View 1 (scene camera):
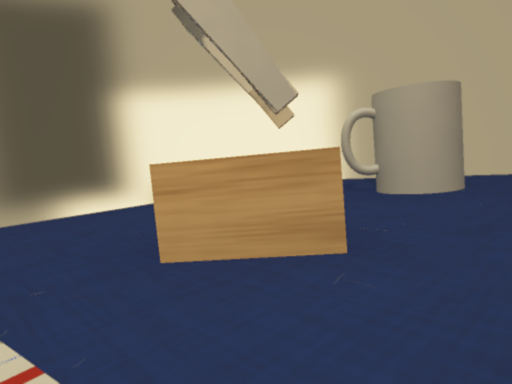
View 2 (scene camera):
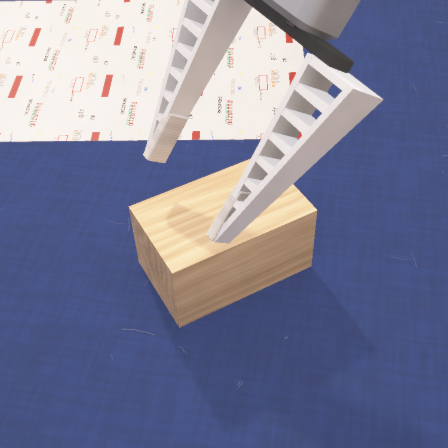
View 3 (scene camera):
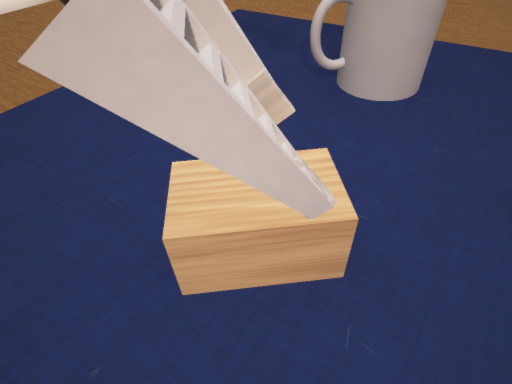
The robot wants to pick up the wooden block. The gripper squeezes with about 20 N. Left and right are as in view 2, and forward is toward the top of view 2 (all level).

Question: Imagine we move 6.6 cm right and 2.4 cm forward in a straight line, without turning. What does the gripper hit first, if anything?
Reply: Nothing
